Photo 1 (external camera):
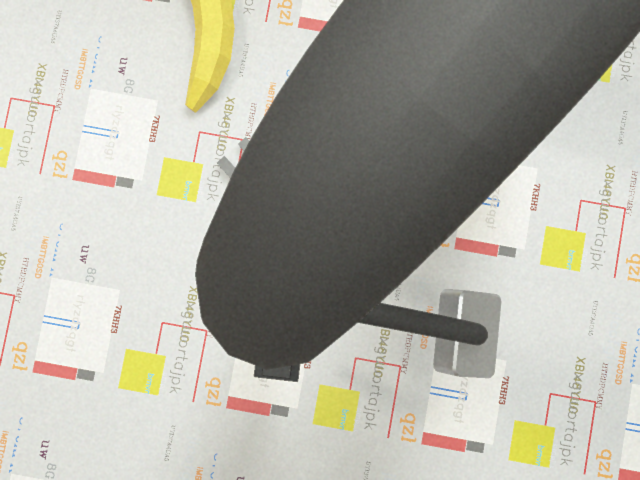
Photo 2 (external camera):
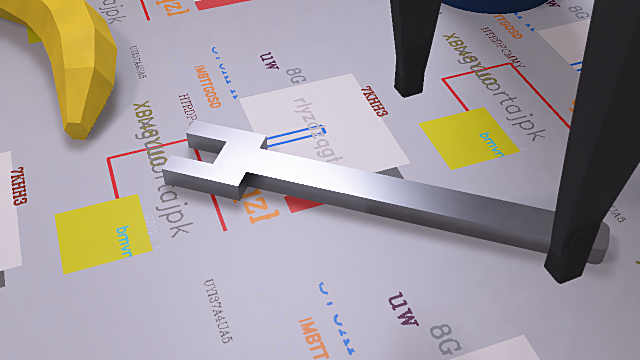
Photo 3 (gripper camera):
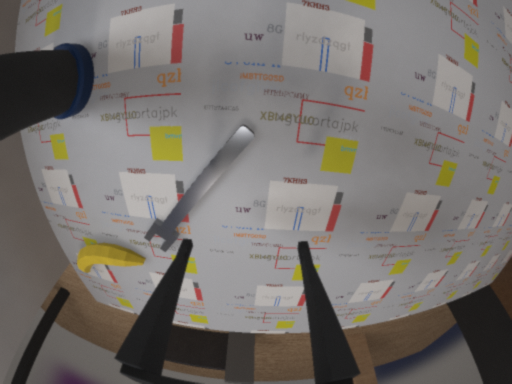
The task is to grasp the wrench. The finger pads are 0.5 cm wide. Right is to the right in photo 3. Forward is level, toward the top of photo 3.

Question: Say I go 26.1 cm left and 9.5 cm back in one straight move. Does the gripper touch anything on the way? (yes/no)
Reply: no
